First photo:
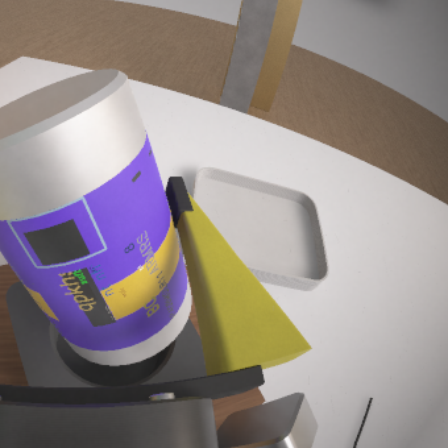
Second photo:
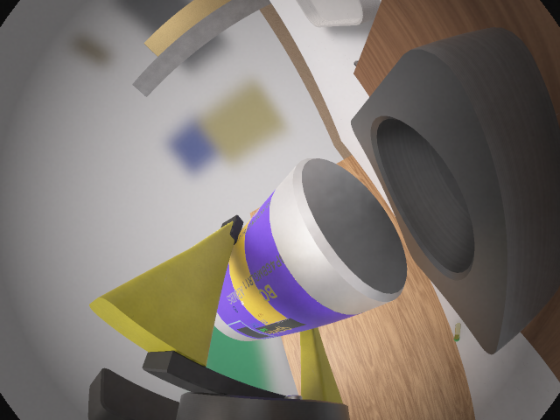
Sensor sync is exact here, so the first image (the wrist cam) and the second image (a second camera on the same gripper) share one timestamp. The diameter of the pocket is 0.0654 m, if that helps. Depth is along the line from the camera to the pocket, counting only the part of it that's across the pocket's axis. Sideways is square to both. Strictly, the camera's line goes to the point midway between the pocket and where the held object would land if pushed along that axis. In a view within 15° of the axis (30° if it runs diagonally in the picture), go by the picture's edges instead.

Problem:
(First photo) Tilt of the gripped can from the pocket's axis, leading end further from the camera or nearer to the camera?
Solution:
nearer
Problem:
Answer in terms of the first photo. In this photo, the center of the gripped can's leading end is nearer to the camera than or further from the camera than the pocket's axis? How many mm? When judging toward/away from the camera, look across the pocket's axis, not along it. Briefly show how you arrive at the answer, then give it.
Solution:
The first photo: leading end at (126, 308), pocket at (114, 327)
The second photo: leading end at (364, 218), pocket at (416, 200)
Let g be the gap along the axis, d the offset away from the first photo's camera, and s the offset to the right in the first photo
s ≈ 2.6 mm
In the first photo it looks 10.6 mm out along the axis: 0.35 g + 0.94 d - 0.02 s = 10.6
In the second photo it looks 20.4 mm out along the axis: 0.94 g + 0.16 d - 0.29 s = 20.4
Solving: g = 22.0 mm, d = 3.2 mm
Final answer: further, 3.2 mm
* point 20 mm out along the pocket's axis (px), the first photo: (118, 314)
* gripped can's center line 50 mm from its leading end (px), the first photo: (89, 234)
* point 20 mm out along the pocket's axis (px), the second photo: (373, 225)
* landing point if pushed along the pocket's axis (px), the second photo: (411, 191)
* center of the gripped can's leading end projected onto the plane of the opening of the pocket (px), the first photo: (120, 324)
